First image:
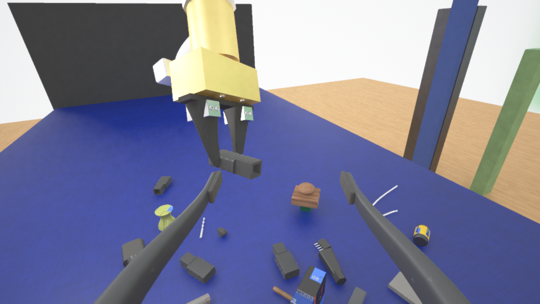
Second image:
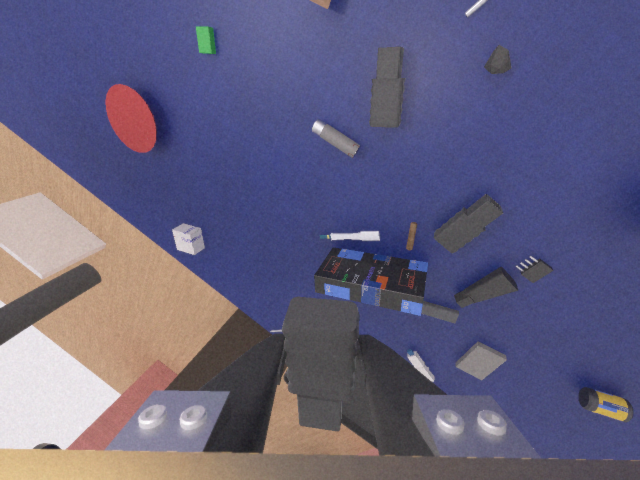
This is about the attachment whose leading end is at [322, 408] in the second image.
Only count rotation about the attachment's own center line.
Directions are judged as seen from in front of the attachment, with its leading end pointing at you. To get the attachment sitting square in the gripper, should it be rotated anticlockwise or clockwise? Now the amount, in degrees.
7.4° clockwise

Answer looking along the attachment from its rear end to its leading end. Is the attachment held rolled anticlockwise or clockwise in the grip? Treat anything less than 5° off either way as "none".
Clockwise

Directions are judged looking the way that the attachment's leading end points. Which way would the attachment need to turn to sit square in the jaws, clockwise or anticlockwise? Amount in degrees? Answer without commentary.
7.4° anticlockwise

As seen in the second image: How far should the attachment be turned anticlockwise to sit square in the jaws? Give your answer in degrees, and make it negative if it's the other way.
7.4
